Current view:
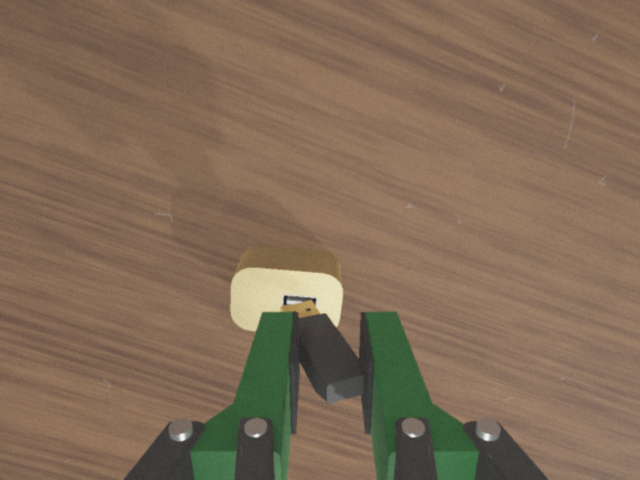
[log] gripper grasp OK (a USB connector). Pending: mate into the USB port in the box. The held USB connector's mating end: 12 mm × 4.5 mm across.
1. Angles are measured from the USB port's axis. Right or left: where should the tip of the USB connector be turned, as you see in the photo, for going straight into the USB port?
right
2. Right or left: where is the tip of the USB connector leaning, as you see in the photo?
left
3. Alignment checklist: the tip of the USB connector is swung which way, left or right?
left
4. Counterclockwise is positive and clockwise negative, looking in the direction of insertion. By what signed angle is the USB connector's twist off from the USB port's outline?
+5°
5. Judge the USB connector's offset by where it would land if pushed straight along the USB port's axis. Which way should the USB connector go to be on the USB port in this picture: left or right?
right
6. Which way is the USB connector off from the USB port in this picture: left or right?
left
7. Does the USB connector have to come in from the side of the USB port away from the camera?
No
